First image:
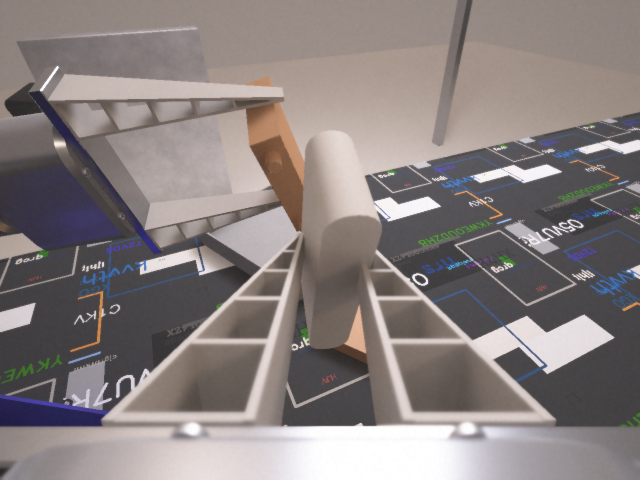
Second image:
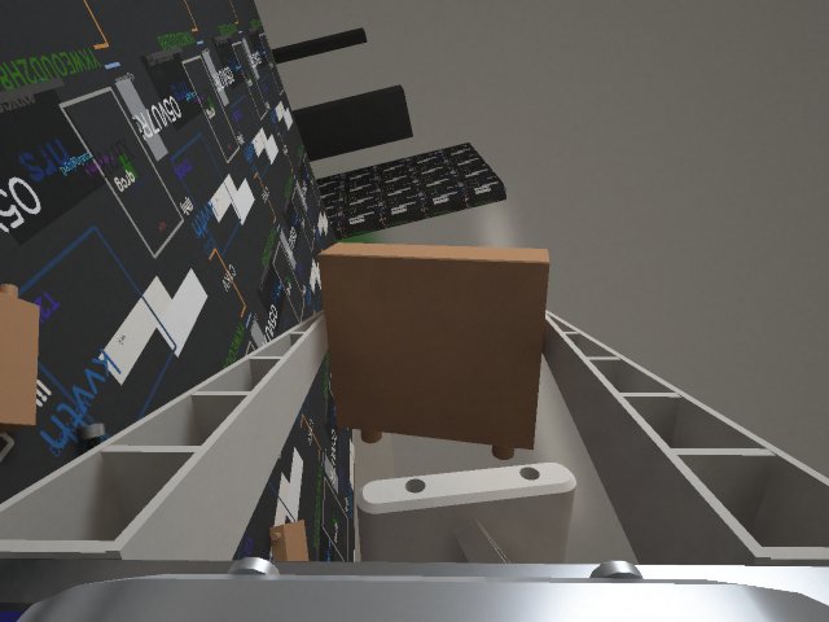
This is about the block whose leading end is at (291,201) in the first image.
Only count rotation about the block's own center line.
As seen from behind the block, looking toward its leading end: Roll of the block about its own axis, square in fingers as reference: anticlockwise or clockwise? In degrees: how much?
clockwise, 11°
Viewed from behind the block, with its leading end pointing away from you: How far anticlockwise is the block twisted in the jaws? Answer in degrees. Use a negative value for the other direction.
-11
